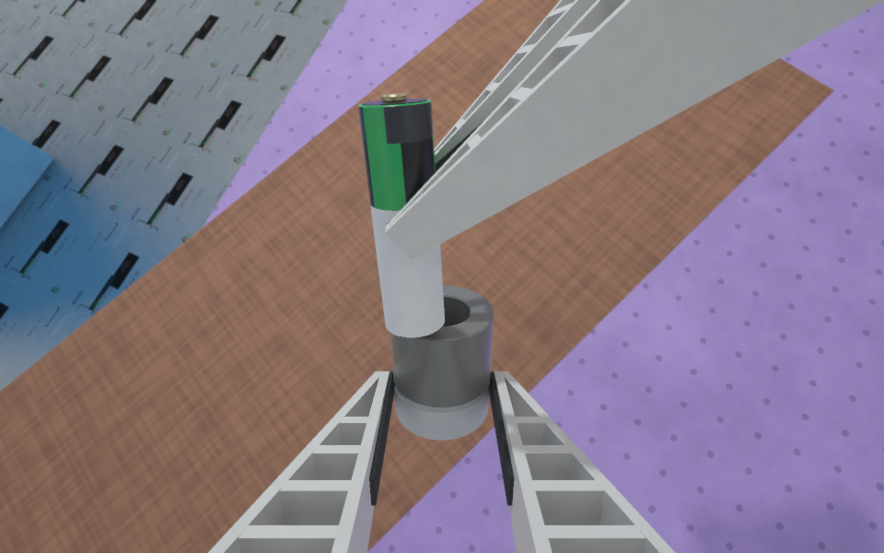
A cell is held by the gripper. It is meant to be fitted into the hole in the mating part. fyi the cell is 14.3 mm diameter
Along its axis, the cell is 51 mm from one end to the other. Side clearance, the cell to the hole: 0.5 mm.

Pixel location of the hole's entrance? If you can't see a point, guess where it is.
(441, 309)

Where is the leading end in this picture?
(415, 322)

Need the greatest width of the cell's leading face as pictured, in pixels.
59 px

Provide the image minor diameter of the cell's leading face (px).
30 px

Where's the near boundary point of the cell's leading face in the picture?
(414, 338)

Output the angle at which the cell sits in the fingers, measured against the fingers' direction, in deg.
52 degrees

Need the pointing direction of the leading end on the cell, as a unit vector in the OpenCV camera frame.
[0.06, 0.91, 0.42]

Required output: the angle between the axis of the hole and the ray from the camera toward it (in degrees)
59 degrees

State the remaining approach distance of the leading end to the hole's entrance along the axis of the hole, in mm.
2.9 mm

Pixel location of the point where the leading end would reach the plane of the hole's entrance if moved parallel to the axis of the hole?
(415, 332)

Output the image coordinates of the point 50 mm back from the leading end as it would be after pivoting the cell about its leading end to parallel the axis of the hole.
(408, 102)

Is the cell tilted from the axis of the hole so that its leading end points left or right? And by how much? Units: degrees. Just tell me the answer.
right, 3 degrees

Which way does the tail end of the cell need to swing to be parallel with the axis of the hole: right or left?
right

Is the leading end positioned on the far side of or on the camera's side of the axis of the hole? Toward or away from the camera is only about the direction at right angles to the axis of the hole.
camera's side

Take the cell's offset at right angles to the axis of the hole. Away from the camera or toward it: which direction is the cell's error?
Toward the camera.

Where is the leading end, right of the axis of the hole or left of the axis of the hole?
left

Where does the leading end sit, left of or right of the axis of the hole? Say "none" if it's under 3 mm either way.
left

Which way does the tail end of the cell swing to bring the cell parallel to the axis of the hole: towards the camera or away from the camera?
towards

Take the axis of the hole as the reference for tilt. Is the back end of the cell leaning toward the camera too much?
No
